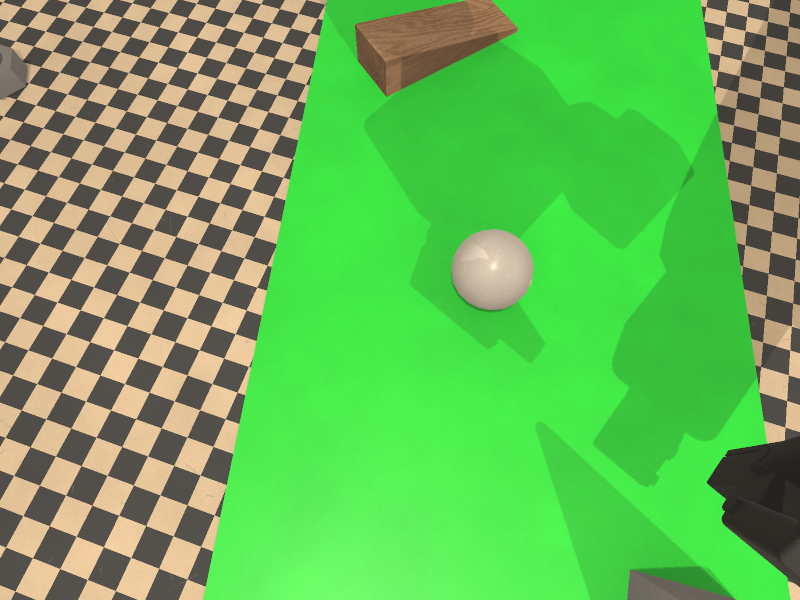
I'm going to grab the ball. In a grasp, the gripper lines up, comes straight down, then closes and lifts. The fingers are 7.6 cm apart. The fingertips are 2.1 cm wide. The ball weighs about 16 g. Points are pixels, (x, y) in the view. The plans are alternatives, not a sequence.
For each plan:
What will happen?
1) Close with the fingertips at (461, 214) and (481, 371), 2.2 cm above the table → It's held firmly, and lifts cleanly.
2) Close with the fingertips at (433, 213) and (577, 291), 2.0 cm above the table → It's held firmly, and lifts cleanly.
